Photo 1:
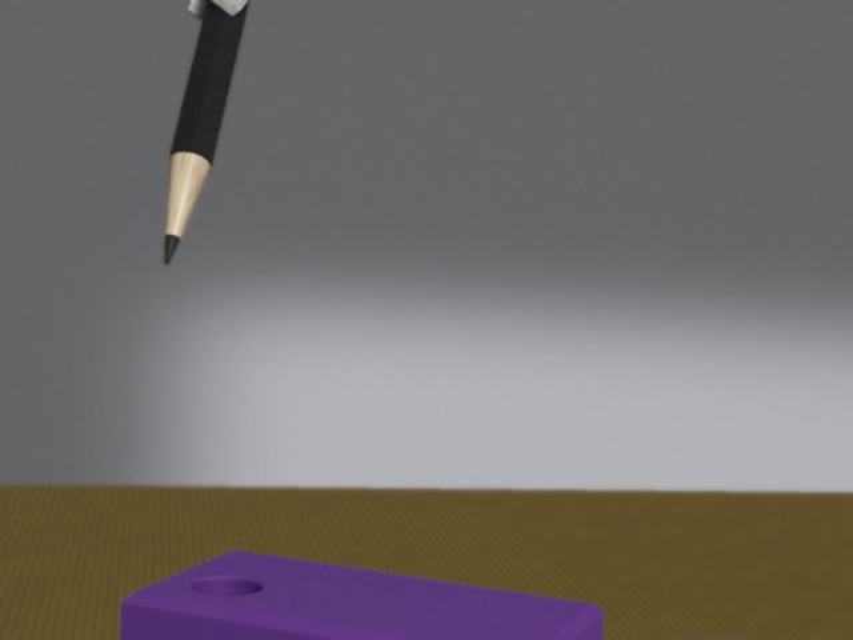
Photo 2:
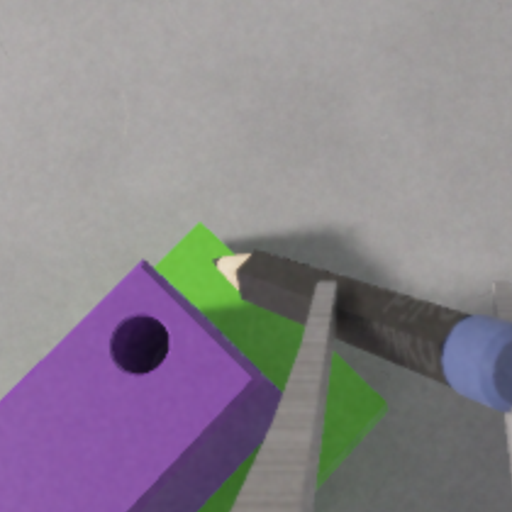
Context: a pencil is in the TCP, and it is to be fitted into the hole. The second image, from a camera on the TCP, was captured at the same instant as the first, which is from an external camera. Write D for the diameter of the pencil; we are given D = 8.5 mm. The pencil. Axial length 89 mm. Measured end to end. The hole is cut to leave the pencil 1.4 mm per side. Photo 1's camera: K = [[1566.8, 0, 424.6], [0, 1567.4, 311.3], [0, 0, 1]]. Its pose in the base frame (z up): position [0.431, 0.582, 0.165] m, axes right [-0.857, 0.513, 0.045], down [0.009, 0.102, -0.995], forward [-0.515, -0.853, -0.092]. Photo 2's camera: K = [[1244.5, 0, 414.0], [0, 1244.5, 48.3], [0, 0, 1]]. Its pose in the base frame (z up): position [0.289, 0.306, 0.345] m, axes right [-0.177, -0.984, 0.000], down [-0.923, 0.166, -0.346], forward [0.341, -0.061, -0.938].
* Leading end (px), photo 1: (166, 263)
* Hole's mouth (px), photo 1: (226, 585)
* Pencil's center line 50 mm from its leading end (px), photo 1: (221, 29)
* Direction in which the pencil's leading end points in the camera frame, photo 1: [-0.13, 0.88, -0.46]
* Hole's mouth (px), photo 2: (140, 344)
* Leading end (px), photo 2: (214, 260)
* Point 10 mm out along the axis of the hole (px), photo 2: (129, 337)
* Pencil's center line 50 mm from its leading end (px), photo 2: (348, 308)
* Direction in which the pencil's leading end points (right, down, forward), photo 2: [-0.47, 0.03, 0.88]
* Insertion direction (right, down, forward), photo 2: [0.00, 0.35, 0.94]
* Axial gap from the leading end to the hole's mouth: 50.4 mm
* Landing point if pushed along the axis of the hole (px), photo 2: (253, 308)
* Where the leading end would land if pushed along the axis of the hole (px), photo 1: (158, 554)
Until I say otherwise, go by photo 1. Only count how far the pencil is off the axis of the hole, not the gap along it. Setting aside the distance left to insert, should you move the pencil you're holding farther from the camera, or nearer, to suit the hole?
Nearer
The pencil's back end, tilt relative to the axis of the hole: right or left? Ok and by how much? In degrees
Right, 10°
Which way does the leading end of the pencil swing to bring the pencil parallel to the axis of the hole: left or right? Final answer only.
Right
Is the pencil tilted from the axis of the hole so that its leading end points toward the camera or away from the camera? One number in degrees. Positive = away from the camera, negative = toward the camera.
-32
